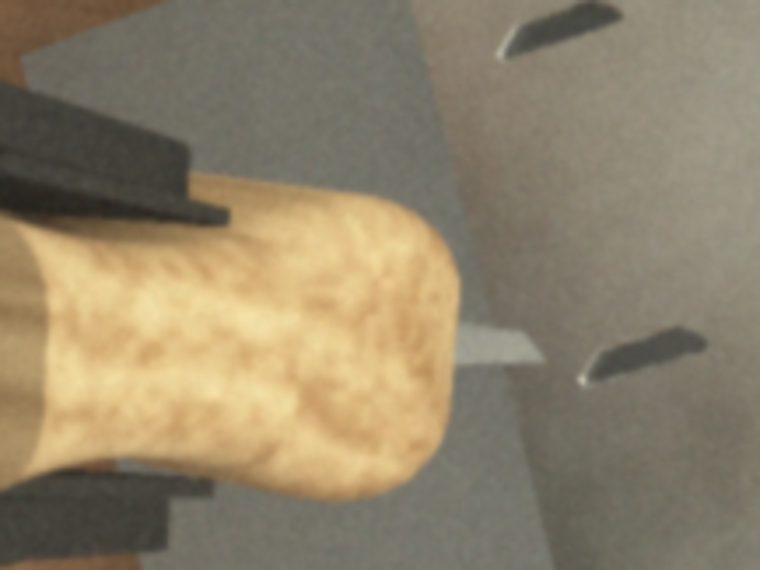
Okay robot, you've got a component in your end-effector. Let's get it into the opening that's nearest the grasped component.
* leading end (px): (482, 338)
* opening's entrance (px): (641, 352)
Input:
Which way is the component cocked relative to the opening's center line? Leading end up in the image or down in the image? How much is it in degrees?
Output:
6.7° up
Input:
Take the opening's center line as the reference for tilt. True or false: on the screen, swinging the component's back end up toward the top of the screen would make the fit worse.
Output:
False
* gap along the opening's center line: 30.6 mm
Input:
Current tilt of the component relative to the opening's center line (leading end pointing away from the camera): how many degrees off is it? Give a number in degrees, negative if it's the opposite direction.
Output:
-7.3
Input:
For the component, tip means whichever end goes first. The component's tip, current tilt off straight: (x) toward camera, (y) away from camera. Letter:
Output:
x
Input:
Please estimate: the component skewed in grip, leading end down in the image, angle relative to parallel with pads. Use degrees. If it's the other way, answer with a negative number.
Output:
-5.7
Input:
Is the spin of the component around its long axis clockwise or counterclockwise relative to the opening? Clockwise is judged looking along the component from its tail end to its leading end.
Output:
clockwise
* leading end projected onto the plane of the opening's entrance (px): (640, 367)
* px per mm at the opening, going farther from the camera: 8.6
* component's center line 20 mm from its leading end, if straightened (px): (333, 311)
